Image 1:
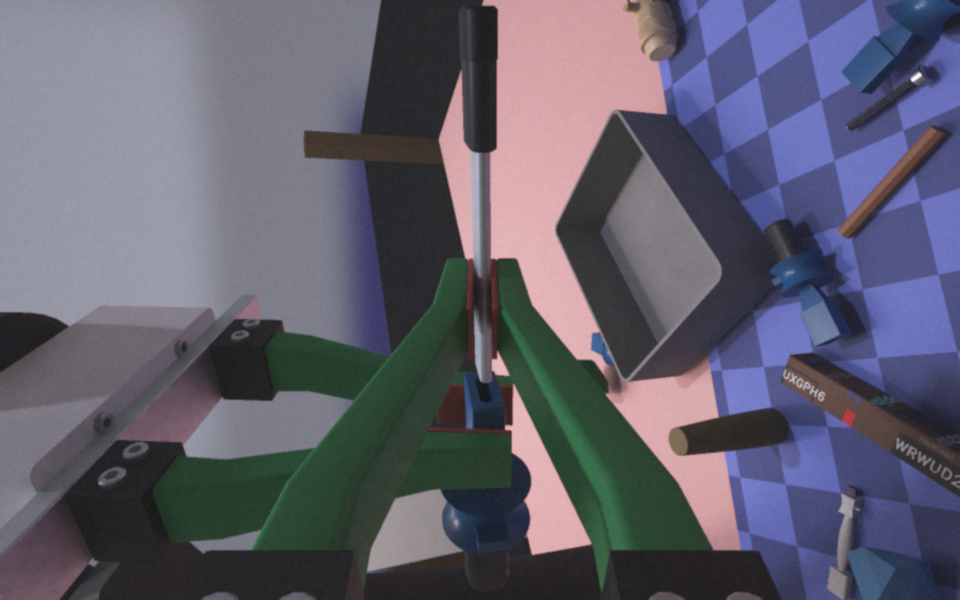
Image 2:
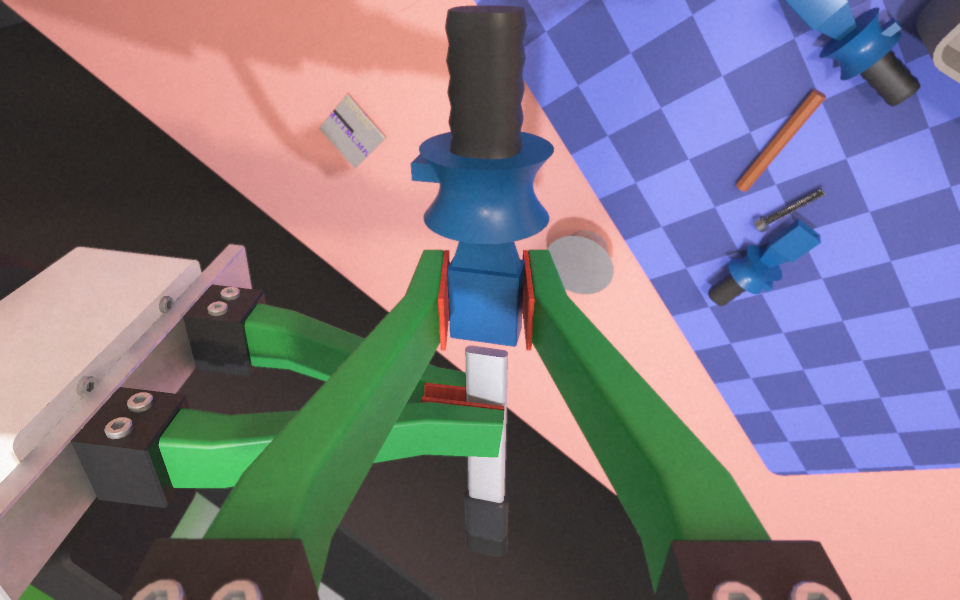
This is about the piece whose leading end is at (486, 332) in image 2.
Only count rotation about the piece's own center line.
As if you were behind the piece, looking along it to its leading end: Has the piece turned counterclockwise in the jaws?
no

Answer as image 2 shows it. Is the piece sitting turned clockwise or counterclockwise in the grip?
clockwise

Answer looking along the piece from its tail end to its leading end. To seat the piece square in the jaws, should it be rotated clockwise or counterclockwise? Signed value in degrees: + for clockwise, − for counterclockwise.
-13

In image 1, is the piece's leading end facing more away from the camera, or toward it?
toward

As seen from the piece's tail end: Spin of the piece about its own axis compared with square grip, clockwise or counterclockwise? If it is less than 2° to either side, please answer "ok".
clockwise
